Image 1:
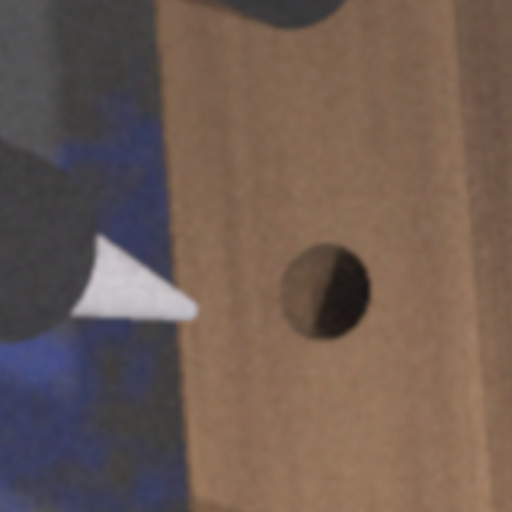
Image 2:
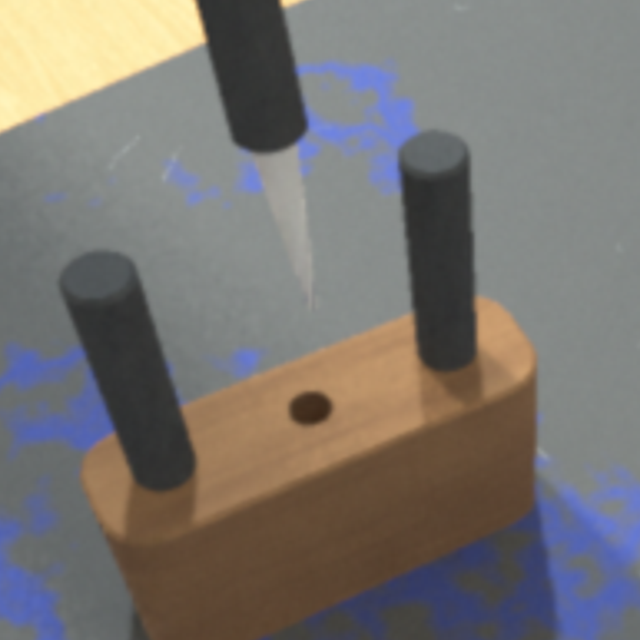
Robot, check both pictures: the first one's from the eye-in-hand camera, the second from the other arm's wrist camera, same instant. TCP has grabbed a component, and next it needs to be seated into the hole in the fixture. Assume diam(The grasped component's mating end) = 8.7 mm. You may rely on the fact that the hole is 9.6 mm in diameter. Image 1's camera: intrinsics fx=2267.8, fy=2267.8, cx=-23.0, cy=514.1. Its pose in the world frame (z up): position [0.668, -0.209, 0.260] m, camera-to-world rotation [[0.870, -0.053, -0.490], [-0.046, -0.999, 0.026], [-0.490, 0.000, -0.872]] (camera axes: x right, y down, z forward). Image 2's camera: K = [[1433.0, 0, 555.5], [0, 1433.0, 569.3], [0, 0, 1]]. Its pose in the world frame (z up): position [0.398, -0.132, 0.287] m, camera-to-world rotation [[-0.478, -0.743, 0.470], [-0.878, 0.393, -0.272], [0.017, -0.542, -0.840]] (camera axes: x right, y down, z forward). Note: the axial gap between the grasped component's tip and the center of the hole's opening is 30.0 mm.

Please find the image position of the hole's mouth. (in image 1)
(324, 292)
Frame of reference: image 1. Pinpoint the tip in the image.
(187, 310)
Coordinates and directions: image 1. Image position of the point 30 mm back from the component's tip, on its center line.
(62, 267)
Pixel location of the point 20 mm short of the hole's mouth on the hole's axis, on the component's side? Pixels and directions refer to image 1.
(245, 273)
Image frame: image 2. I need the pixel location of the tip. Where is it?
(312, 307)
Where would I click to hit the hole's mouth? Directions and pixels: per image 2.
(310, 408)
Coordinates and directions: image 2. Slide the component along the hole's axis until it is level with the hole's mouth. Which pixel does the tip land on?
(330, 406)
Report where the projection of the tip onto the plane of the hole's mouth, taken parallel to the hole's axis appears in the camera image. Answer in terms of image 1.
(313, 334)
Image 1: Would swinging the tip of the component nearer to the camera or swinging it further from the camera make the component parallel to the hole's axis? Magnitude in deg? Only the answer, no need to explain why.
Nearer, 5.5°
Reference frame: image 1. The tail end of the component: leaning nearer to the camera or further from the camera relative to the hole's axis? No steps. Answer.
Nearer
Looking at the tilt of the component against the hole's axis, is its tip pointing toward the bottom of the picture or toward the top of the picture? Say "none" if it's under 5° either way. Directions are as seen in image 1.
none
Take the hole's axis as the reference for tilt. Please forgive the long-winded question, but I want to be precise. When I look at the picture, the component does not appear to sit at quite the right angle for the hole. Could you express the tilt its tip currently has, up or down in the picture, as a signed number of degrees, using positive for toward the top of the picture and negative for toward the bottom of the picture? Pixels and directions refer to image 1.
-2.8°
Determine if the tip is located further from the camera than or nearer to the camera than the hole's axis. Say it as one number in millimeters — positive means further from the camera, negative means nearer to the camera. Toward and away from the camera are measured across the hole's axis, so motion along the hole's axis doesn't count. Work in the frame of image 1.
0.2
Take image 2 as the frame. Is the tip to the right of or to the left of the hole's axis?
Right
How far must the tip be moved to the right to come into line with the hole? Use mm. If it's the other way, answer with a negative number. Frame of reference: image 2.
-4.2
